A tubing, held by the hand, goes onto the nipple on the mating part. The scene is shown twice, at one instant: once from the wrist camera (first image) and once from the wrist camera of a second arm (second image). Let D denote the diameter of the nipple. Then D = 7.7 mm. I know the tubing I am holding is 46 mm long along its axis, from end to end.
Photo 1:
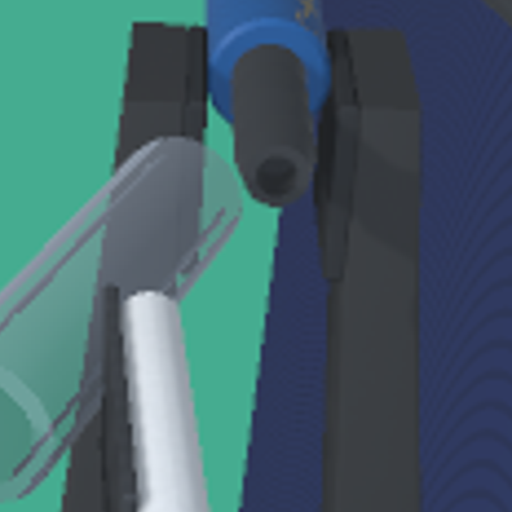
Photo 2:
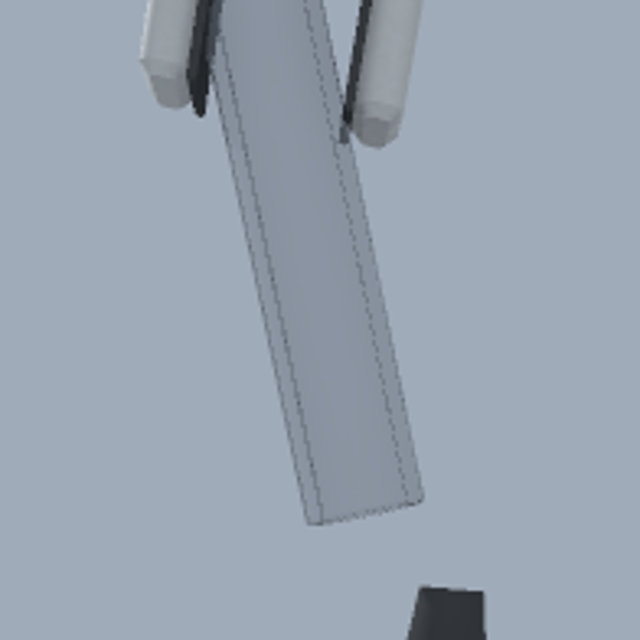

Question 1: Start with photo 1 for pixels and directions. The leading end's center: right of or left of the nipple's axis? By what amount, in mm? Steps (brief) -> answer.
Leading end at [181, 196], nipple at [276, 176]
Gap along the axis ≈ 6.1 mm
Pushed straight on, it lands at [182, 170]
Its miss has a component of 94.6 px left
Scale that way ≈ 11.15 px/mm
Offset = 94.6 / 11.15 = 8.5 mm
So: Left, 8.5 mm

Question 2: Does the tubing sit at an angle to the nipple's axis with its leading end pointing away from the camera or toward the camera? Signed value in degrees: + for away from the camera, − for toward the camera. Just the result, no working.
3

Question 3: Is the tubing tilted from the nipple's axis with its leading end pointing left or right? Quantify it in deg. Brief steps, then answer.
Leading end at [181, 196]
30 mm back along its center line: [60, 336]
If it were straight, that would be at [177, 355]
The difference has a component of 116.7 px left
At about 13.38 px/mm, that's 116.7 / 13.38 = 8.7 mm
Its tail end leans asin(8.7 / 30) = 17° that way, so its leading end points right
So: Right, 17°
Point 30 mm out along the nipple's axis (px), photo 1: [289, 326]
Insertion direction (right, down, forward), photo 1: [0.08, -0.50, 0.86]
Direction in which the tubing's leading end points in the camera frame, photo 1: [0.37, -0.45, 0.81]
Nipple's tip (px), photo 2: [451, 588]
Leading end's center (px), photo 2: [365, 514]
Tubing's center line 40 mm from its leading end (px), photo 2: [274, 74]
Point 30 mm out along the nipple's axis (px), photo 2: [483, 257]
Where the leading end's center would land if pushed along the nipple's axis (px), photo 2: [359, 580]

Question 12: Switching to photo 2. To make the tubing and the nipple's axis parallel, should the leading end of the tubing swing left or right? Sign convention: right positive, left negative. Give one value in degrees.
-17

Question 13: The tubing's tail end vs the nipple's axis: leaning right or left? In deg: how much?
Left, 17°
